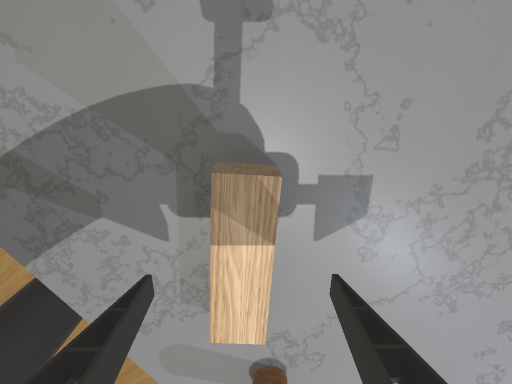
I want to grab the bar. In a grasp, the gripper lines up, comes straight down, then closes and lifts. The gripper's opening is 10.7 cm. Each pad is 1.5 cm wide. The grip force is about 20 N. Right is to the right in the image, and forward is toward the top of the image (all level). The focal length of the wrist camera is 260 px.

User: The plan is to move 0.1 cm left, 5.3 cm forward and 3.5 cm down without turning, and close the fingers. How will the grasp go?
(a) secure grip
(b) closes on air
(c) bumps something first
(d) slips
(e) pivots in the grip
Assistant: a

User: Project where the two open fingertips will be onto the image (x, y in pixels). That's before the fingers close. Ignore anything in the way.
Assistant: (159, 183) and (320, 183)

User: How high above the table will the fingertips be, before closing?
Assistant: 1.2 cm

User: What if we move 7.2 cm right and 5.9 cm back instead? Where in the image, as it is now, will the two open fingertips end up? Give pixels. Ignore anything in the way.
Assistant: (270, 356) and (426, 354)

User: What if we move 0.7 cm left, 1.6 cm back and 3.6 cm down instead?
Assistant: (163, 271) and (305, 270)
